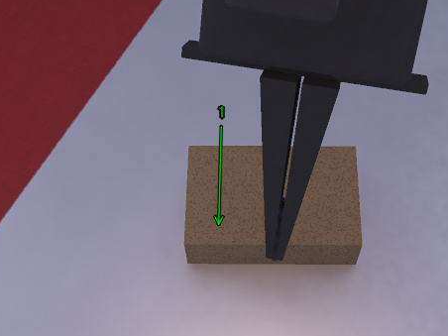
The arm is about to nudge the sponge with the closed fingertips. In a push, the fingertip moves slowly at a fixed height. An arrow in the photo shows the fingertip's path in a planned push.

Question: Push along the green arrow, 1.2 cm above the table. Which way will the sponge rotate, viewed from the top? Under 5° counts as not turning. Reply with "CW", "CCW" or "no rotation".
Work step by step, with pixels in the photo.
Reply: The push goes from (221, 126) to (218, 224).
In the photo, it goes mostly down.
The center of mass is at (271, 204).
The push's line passes left of the center of mass.
Pushing down, left of the center of mass, turns it counterclockwise.
Answer: CCW
